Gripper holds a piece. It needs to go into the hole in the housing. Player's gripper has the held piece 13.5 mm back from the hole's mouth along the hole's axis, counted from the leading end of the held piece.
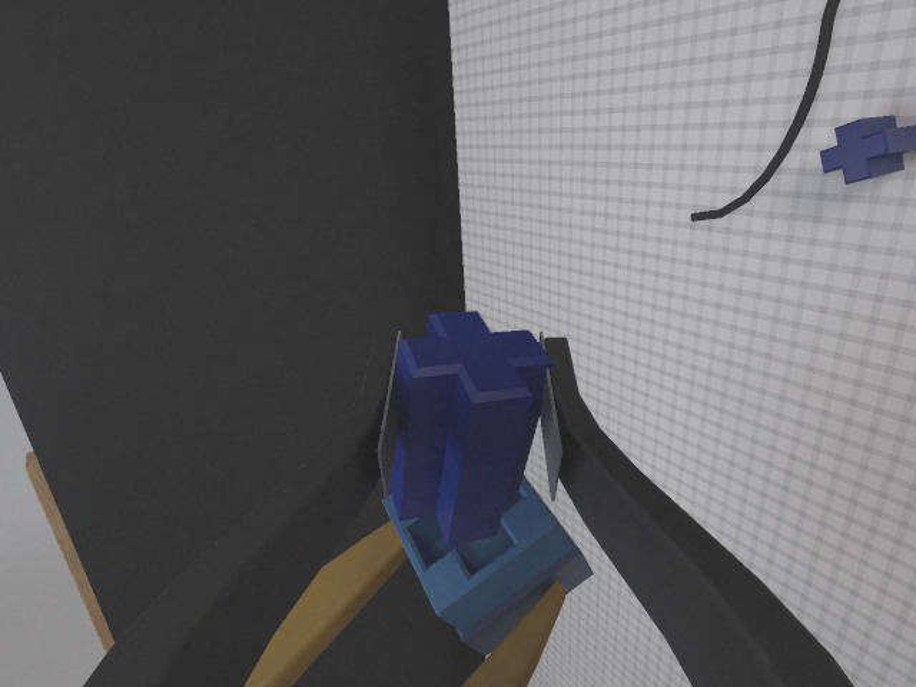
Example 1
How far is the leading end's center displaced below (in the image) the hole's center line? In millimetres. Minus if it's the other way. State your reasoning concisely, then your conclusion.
Leading end at [452, 493], hole at [462, 510]
Gap along the axis ≈ 13.5 mm
Pushed straight in, it lands at [471, 515]
Its miss has a component of 5.9 px toward the bottom of the picture
Scale that way ≈ 3.81 px/mm
Offset = 5.9 / 3.81 = 1.5 mm
Final answer: 1.5
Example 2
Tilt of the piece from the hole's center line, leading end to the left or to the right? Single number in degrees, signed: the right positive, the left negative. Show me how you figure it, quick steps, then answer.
Leading end at [452, 493]
30 mm back along its center line: [468, 395]
If it were straight, that would be at [397, 431]
The difference has a component of 63.2 px to the right
At about 4.76 px/mm, that's 63.2 / 4.76 = 13.3 mm
Its back end leans asin(13.3 / 30) = 26° that way, so its leading end points to the left
Final answer: -26
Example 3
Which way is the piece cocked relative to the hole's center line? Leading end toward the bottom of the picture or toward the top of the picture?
down
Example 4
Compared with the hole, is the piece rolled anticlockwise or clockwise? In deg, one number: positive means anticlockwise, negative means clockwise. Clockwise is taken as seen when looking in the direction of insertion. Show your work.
Across its leading end, its midline runs from [398, 503] to [502, 484]
Matched to the hole, that would run from [401, 510] to [498, 478]
So it's rolled about 9° clockwise
Final answer: -9
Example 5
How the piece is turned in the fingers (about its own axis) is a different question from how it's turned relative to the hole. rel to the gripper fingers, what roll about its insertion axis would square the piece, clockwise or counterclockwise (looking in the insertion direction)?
clockwise
